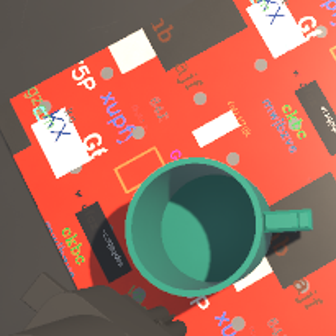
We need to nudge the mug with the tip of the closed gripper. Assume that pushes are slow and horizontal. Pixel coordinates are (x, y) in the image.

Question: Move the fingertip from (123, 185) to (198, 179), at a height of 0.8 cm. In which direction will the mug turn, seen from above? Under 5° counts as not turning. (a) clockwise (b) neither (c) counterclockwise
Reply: a
